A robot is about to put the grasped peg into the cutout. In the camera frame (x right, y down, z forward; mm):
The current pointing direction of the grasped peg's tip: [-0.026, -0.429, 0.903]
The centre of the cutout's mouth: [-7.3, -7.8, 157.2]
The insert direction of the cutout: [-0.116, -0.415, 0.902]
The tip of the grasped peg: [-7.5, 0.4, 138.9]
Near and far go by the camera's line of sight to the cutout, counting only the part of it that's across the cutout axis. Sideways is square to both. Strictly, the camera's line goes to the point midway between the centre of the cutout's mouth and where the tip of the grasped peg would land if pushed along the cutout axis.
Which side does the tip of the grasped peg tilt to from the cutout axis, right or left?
right
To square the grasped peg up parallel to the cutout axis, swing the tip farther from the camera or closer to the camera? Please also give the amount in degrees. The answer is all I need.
0°
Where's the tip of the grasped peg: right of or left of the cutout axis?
left
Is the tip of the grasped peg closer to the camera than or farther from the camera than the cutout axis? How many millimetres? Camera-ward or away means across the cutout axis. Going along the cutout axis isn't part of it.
closer, 0.6 mm
